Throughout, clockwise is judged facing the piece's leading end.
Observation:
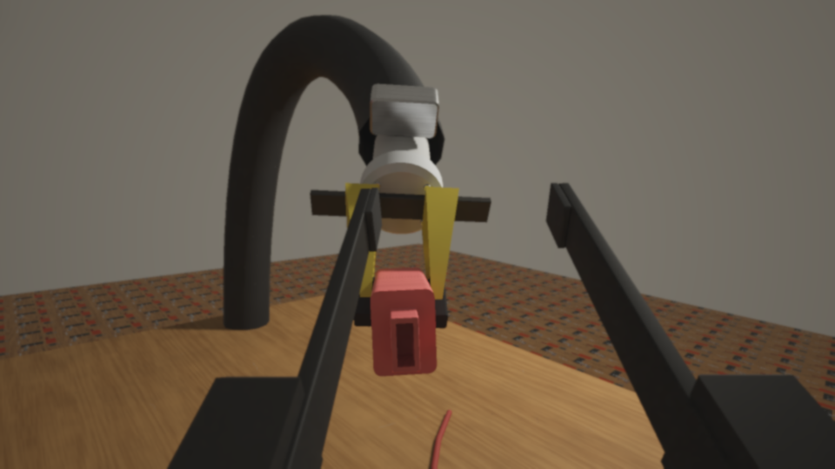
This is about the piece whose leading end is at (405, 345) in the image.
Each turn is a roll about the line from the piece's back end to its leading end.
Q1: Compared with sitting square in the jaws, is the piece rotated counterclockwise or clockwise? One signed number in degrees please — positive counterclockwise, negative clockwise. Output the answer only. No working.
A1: 4.6

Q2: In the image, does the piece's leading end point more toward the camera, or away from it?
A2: Toward

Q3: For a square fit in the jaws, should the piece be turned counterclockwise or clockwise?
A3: Clockwise
